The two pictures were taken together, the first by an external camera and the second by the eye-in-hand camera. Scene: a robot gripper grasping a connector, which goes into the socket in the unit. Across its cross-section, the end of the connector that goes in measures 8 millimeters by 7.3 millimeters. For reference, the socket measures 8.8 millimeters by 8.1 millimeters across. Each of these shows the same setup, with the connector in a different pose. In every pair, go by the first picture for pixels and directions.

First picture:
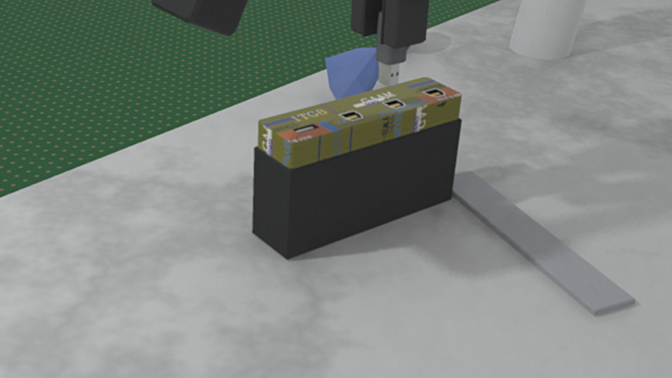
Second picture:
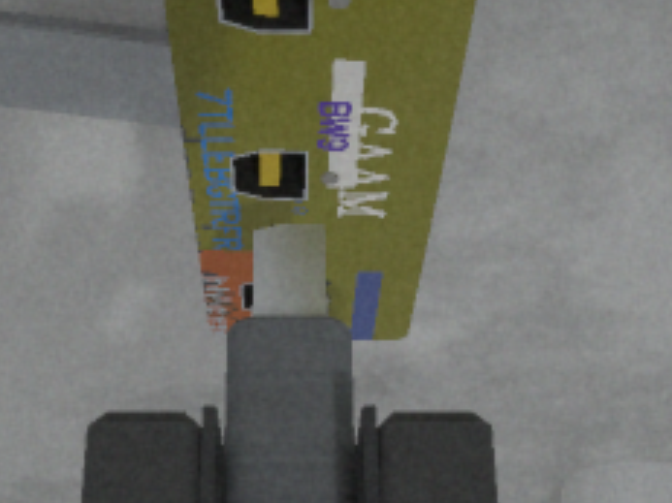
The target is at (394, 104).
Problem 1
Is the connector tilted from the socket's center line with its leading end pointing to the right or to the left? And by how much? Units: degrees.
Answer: right, 1.2°

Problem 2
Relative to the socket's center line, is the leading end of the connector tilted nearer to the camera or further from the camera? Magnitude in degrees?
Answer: nearer, 1.3°

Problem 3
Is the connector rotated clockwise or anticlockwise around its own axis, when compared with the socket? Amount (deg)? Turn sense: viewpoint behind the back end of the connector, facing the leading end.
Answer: 0.0°

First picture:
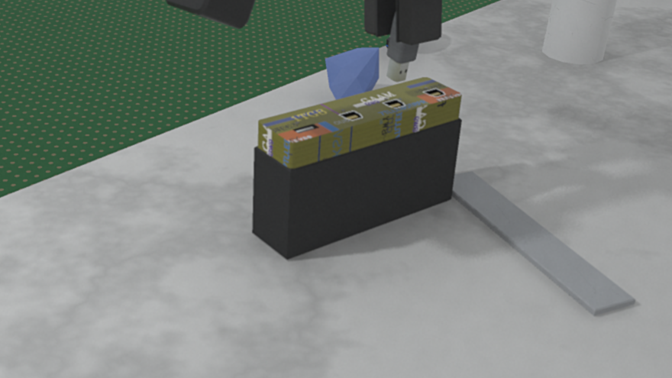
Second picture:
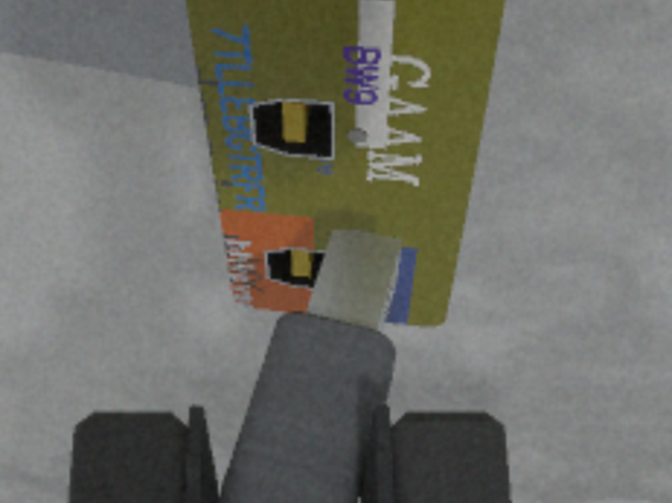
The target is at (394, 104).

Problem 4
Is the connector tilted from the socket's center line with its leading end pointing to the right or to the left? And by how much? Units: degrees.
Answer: left, 5.5°

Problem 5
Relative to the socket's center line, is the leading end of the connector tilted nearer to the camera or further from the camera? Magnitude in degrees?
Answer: further, 6.2°

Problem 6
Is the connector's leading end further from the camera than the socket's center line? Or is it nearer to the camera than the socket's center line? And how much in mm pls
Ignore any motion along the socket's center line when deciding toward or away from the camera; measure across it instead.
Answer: further, 11.9 mm

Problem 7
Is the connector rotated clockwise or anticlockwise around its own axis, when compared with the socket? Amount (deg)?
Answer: clockwise, 0.7°
